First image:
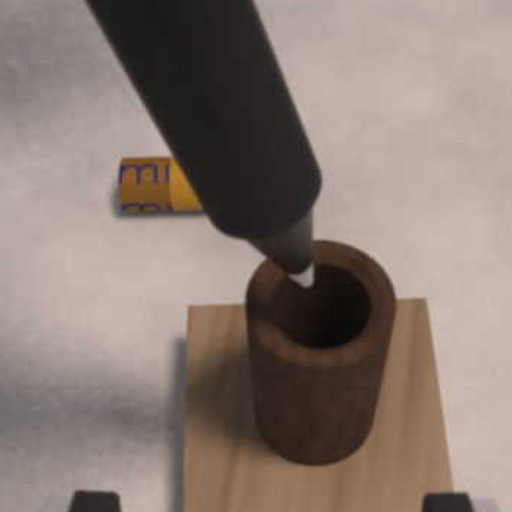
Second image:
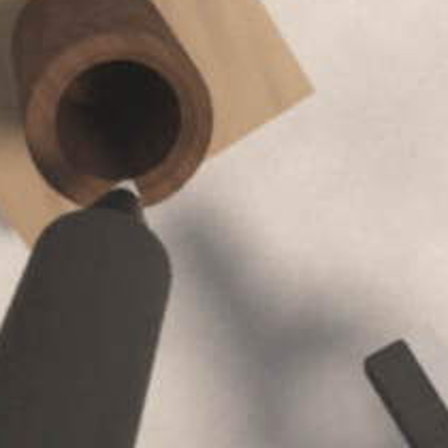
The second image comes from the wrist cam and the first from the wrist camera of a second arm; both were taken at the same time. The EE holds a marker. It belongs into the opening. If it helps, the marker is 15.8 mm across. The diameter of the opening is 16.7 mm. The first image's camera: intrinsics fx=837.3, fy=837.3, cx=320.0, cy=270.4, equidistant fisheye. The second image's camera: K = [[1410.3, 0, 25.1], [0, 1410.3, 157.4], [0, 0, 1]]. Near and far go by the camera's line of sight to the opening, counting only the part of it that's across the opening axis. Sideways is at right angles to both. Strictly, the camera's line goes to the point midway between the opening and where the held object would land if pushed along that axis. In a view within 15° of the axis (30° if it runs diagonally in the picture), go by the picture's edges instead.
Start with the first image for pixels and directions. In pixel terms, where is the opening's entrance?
(320, 299)
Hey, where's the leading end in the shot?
(307, 282)
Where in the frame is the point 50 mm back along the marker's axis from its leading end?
(181, 21)
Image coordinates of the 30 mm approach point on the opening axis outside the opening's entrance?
(328, 177)
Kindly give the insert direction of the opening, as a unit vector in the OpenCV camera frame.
[-0.03, 0.57, 0.82]
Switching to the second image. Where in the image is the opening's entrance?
(119, 124)
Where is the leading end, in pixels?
(127, 185)
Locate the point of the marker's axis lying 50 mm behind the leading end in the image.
(52, 424)
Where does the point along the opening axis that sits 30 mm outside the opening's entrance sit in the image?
(150, 203)
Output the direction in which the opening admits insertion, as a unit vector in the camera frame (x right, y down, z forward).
[-0.05, -0.31, 0.95]
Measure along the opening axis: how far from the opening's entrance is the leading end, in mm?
10.7 mm
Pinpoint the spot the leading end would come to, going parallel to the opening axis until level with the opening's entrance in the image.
(118, 158)
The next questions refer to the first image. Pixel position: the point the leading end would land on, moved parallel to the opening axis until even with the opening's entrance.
(306, 319)
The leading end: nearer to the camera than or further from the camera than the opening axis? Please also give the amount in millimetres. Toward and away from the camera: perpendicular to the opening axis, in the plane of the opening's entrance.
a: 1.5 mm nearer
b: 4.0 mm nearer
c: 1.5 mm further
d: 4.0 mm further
b
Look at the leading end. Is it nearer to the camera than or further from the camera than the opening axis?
Nearer
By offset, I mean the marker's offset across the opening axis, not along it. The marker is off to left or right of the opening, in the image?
Left
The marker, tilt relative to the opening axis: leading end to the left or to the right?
Right
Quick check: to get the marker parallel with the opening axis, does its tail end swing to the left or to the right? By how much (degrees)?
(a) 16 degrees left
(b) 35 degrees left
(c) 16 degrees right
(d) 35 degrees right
c
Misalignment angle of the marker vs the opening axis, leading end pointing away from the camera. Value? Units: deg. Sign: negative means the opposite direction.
0
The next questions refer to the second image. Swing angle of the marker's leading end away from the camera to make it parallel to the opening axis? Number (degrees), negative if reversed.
2
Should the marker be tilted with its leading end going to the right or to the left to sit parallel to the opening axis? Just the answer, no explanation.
Left
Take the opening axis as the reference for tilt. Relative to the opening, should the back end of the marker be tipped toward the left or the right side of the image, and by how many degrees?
Toward the right side, 16 degrees
